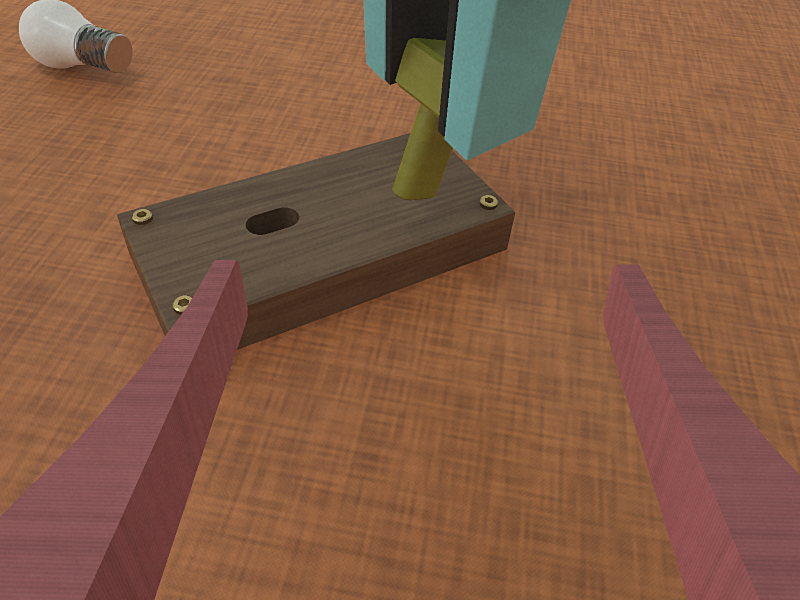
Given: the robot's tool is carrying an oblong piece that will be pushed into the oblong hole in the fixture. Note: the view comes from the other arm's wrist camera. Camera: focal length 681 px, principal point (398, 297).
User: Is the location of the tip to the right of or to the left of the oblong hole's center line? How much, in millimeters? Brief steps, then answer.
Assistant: Tip at (413, 194), oblong hole at (272, 220)
Gap along the axis ≈ 11.4 mm
Pushed straight in, it lands at (410, 228)
Its miss has a component of 137.8 px right
Scale that way ≈ 3.8 px/mm
Offset = 137.8 / 3.8 = 36.3 mm
Answer: 36.3 mm right
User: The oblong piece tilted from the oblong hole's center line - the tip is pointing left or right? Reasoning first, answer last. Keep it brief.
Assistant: Tip at (413, 194)
10 mm back along its center line: (425, 159)
If it were straight, that would be at (416, 161)
The difference has a component of 10.0 px right
At about 4.08 px/mm, that's 10.0 / 4.08 = 2.5 mm
Its top leans asin(2.5 / 10) = 14° that way, so its tip points left
Answer: left
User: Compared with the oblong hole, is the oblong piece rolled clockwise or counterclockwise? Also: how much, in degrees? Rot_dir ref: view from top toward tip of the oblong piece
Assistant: 5 degrees counterclockwise
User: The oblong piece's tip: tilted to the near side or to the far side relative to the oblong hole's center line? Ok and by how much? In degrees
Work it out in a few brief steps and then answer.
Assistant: Tip at (413, 194)
10 mm back along its center line: (425, 159)
If it were straight, that would be at (416, 161)
The difference has a component of 3.9 px to the far side
At about 2.45 px/mm, that's 3.9 / 2.45 = 1.6 mm
Its top leans asin(1.6 / 10) = 9° that way, so its tip points to the near side
Answer: 9 degrees to the near side
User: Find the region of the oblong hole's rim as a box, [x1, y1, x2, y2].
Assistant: [245, 207, 299, 234]
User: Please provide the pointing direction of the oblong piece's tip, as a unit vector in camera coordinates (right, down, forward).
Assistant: [-0.29, 0.77, 0.57]
